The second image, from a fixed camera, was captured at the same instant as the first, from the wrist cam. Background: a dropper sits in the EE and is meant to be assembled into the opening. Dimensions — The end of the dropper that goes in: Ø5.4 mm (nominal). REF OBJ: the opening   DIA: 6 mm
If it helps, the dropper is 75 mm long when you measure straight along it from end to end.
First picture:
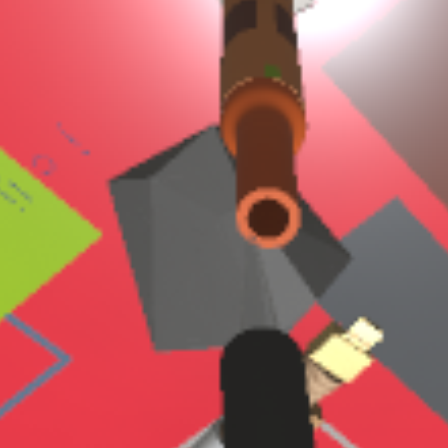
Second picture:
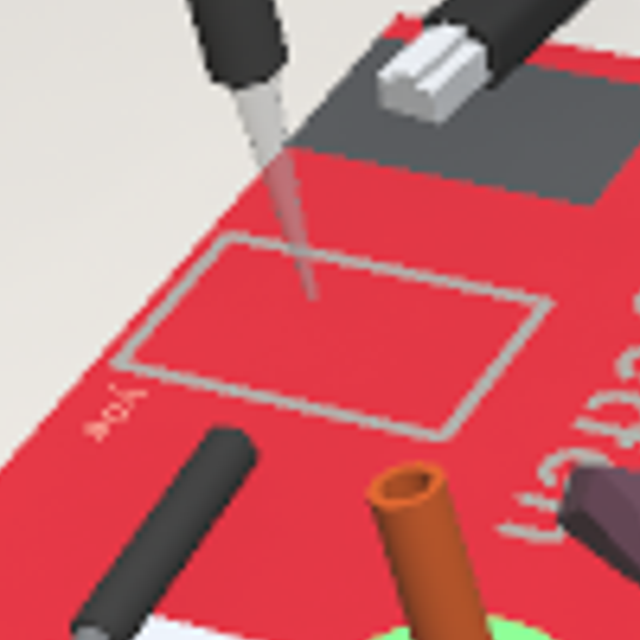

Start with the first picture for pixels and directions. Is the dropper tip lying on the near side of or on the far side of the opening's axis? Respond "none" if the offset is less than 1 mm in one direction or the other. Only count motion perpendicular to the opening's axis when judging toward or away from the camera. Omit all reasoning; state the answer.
Near side
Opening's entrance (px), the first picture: (268, 218)
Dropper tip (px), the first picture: (251, 238)
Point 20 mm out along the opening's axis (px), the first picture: (272, 286)
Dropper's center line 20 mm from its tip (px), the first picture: (258, 319)
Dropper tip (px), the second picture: (312, 298)
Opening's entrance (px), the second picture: (405, 484)
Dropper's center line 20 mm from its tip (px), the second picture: (269, 141)
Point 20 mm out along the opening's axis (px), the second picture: (359, 332)
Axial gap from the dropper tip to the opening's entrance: 21.9 mm
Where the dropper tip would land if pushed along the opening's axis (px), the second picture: (363, 464)
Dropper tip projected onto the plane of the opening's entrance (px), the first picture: (249, 166)
